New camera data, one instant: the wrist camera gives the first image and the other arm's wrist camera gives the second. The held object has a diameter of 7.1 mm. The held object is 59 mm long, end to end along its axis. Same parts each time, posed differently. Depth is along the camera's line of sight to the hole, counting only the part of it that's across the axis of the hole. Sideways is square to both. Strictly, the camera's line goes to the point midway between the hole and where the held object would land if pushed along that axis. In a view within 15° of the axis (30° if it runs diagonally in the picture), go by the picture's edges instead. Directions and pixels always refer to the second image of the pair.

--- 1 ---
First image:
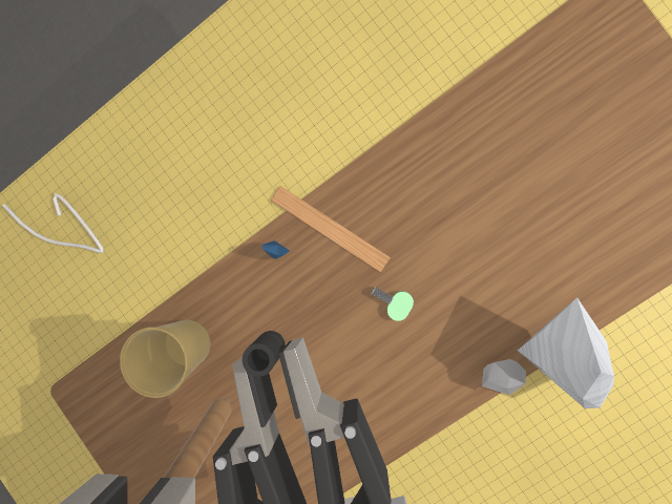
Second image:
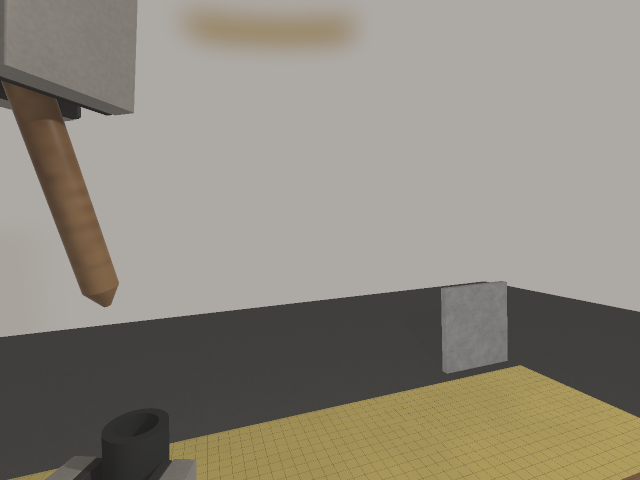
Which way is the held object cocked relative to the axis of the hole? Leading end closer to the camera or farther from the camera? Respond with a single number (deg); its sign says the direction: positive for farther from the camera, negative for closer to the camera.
+7
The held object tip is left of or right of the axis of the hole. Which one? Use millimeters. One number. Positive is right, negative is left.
-5
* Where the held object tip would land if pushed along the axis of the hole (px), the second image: (110, 432)

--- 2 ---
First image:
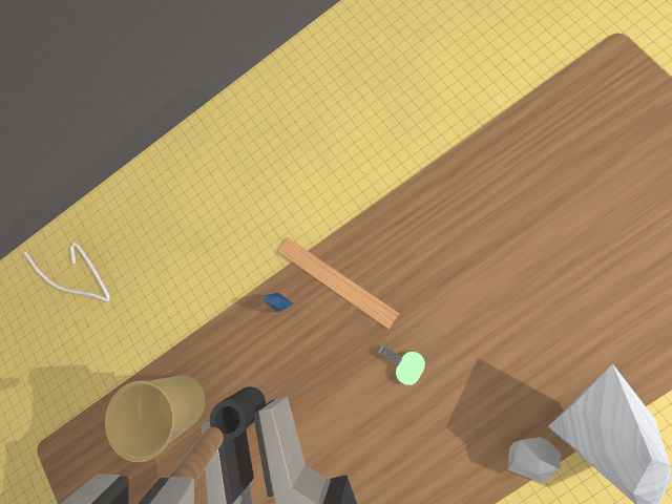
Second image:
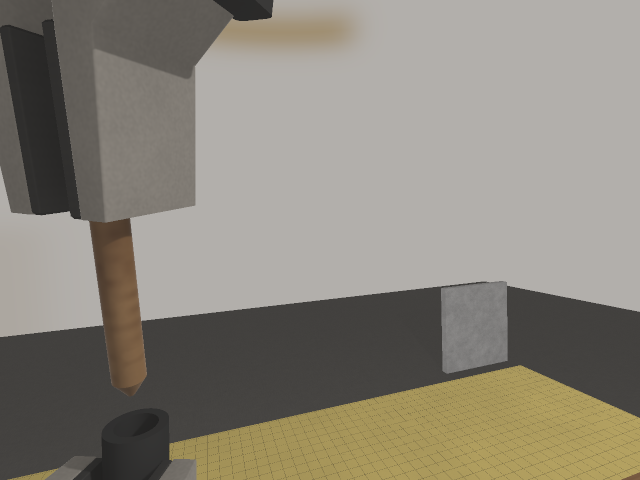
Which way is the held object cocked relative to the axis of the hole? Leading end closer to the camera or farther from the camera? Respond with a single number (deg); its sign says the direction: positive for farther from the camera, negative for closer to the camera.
+10
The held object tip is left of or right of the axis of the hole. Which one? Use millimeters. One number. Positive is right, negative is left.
-1
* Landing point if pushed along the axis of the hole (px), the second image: (132, 427)

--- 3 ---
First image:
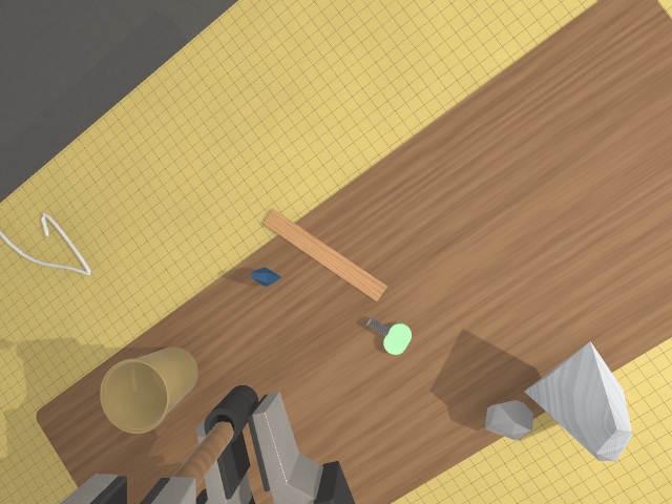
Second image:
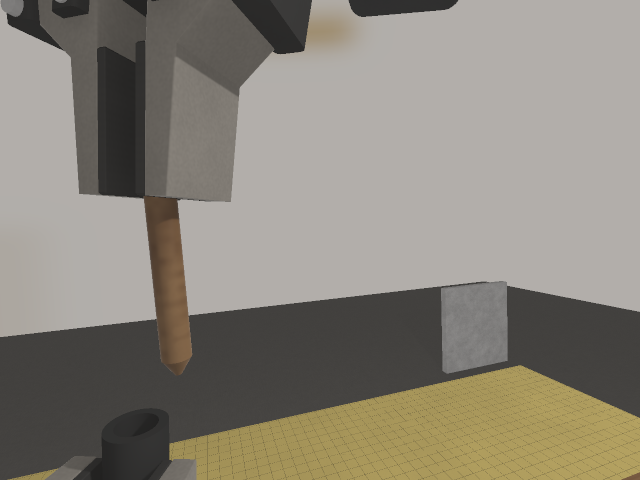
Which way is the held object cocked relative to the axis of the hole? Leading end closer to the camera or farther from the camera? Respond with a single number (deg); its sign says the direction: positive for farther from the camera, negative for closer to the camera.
+1
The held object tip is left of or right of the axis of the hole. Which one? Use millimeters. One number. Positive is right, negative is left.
+9
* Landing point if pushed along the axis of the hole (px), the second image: (179, 415)

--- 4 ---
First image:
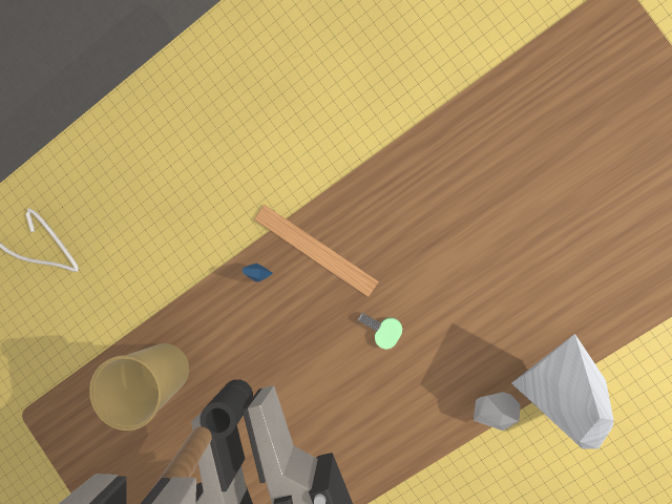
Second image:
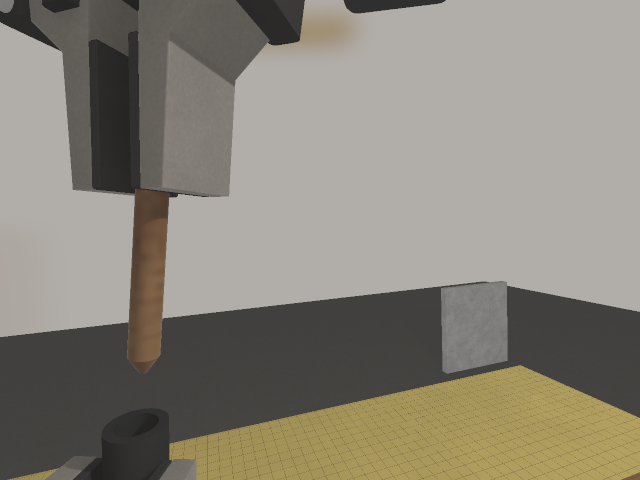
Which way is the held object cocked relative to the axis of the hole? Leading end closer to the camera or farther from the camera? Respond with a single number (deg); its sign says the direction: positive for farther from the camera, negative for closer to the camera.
+4
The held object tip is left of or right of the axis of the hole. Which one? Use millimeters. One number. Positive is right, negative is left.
+2
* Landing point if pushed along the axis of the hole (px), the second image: (143, 419)

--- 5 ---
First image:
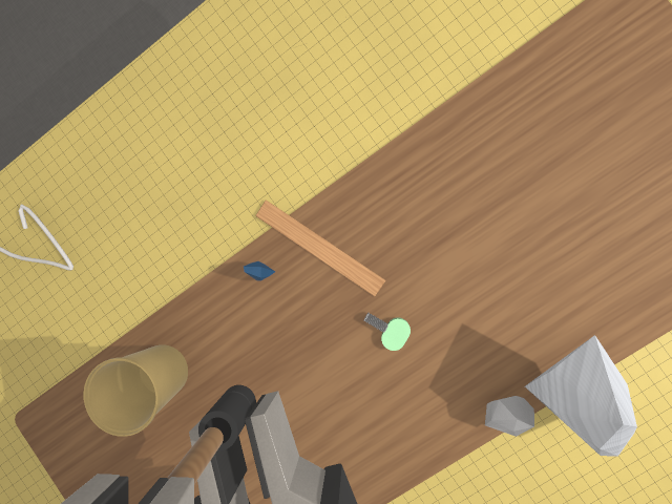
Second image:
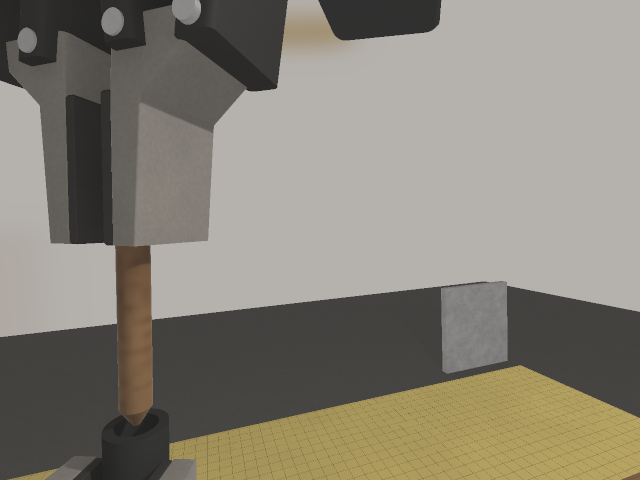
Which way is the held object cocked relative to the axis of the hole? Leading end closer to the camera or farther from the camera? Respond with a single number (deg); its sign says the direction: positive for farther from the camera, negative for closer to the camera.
0
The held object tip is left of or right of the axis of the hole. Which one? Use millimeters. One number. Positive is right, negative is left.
0
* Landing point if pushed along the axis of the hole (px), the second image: (136, 424)
